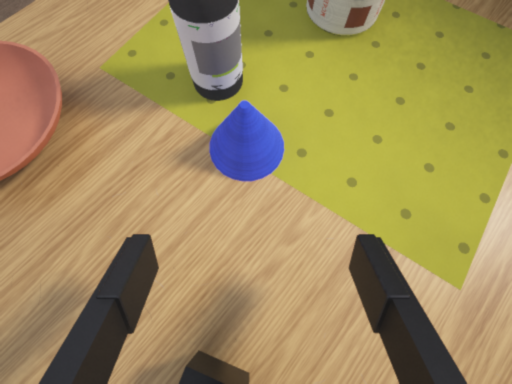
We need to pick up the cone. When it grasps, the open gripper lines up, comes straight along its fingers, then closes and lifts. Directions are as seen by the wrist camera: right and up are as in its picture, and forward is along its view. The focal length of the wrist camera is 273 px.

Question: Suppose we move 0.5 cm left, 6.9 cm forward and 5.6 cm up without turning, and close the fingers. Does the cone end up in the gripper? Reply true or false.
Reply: false

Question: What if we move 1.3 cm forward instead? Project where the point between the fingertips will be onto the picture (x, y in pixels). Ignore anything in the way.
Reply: (254, 247)

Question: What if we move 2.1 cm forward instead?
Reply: (254, 244)

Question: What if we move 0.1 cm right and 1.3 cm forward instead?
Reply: (255, 247)

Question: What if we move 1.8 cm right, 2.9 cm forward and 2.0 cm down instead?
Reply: (281, 273)
